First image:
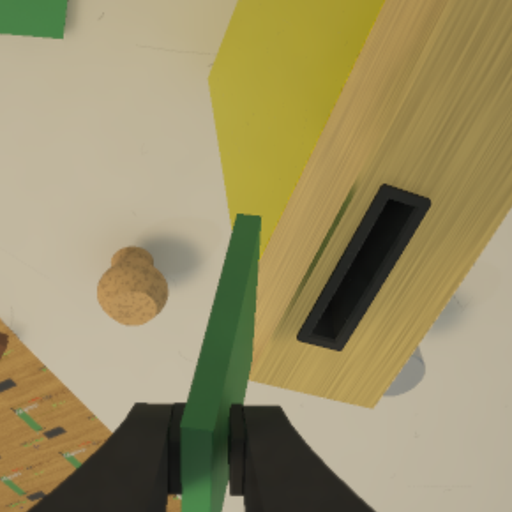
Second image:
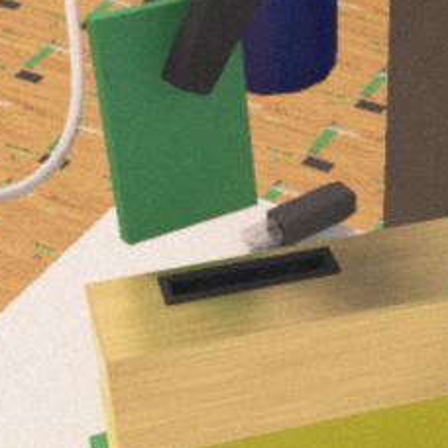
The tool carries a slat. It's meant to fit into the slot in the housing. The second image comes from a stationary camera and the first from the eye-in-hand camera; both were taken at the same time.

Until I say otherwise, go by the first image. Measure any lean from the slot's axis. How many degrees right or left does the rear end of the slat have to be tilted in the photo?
9° right.
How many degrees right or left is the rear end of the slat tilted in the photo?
9° left.
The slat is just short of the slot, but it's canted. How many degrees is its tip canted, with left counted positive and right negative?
-9°
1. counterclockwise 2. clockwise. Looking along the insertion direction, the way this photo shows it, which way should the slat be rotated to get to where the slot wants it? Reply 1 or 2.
2
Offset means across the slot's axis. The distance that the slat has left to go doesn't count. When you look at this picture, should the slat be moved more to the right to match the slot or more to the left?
right
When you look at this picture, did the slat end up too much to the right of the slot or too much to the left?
left
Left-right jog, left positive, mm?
-26.1 mm
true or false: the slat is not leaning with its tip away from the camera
false
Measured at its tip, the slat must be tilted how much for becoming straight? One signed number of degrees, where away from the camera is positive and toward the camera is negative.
-5°
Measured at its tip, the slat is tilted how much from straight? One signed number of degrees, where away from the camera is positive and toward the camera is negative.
+5°
